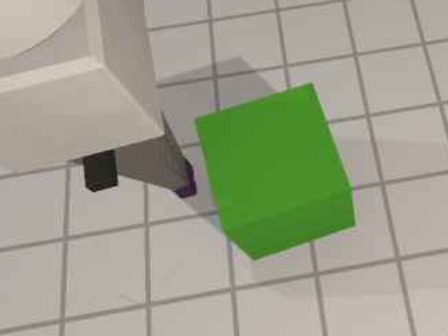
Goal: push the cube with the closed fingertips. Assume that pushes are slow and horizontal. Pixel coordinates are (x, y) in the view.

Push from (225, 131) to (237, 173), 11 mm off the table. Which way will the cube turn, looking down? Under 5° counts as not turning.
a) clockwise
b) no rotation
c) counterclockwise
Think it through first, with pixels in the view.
In the view, it goes mostly down.
The center of mass is at (281, 176). Projected to the push's height, it's at (287, 189).
The push's line passes left of the center of mass.
Pushing down, left of the center of mass, turns it counterclockwise.
Answer: c
